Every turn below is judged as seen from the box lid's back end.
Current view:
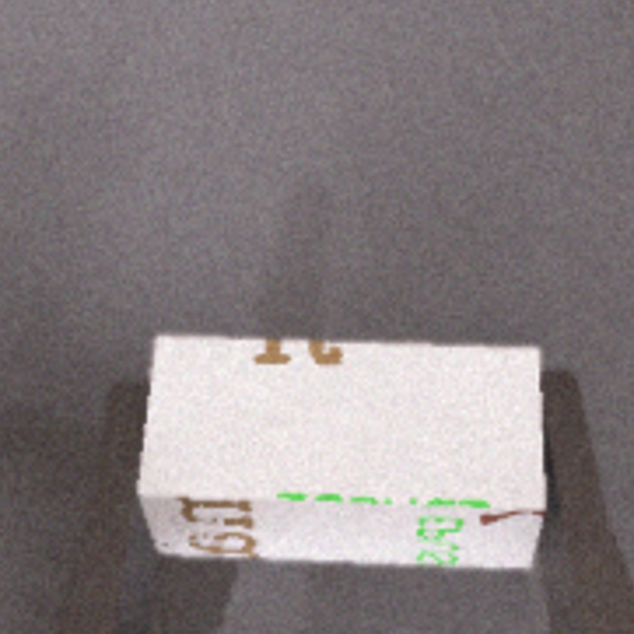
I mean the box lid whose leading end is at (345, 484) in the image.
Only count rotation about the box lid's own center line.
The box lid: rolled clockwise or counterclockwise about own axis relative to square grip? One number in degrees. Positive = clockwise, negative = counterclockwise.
4
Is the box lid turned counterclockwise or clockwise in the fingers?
clockwise
